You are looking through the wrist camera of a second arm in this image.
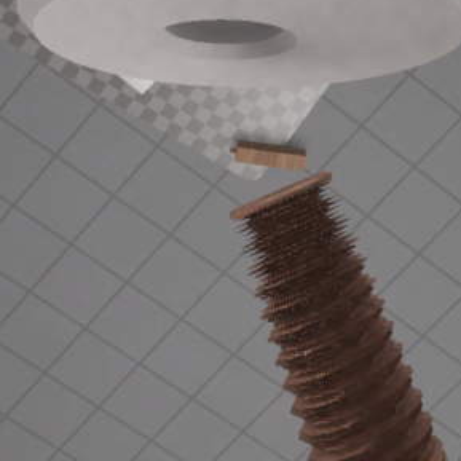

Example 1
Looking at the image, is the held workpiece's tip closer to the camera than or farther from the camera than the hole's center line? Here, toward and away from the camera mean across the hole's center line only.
farther
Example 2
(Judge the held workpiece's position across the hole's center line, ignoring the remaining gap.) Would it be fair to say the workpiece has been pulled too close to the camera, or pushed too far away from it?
pushed
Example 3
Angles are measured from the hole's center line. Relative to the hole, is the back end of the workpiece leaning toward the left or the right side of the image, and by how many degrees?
Toward the right side, 20.9 degrees
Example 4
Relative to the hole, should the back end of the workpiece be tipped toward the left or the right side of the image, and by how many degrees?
Toward the left side, 20.9 degrees
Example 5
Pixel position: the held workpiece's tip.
(279, 190)
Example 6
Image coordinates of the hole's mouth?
(223, 41)
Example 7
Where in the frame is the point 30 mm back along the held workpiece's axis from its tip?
(374, 451)
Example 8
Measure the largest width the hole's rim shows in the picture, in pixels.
120 px
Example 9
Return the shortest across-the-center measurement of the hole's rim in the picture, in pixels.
33 px
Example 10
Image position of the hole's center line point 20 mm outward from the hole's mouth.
(220, 197)
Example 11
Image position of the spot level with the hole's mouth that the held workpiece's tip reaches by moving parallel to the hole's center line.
(276, 56)
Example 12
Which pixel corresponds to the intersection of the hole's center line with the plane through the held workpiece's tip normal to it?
(220, 186)
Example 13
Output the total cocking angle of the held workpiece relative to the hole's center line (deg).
20.9°
